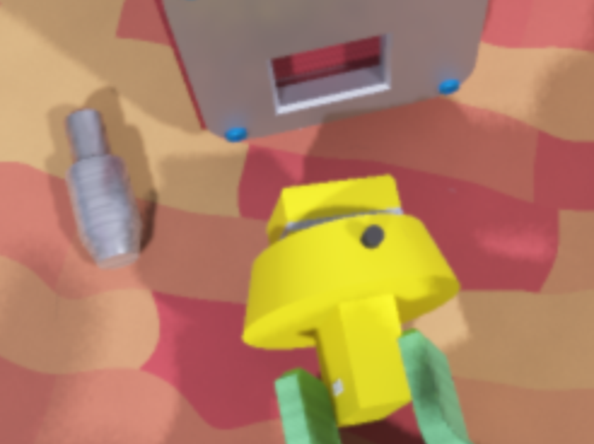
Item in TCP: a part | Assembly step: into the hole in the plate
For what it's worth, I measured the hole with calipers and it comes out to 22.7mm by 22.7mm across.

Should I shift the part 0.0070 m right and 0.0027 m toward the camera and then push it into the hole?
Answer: No. Swing the part's rear end 2° right and 3° toward the camera, pivoting on its leading end. Twist it 12° counterclockwise, as seen from its rear end. Then make that move, and slide it straight in.

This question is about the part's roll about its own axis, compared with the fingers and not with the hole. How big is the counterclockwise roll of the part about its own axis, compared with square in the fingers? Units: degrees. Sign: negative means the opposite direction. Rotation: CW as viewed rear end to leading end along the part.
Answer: -30

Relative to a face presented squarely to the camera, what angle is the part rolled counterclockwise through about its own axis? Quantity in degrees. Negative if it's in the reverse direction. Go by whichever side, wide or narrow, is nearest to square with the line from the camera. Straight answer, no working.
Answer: -14
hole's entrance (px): (331, 75)
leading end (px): (327, 199)
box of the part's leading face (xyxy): [268, 175, 389, 222]
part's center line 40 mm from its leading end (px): (369, 403)
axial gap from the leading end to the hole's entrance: 0.0245 m
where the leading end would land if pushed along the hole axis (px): (299, 89)
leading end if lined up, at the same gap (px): (360, 186)
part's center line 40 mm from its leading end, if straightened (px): (377, 400)
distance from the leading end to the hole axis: 0.0074 m
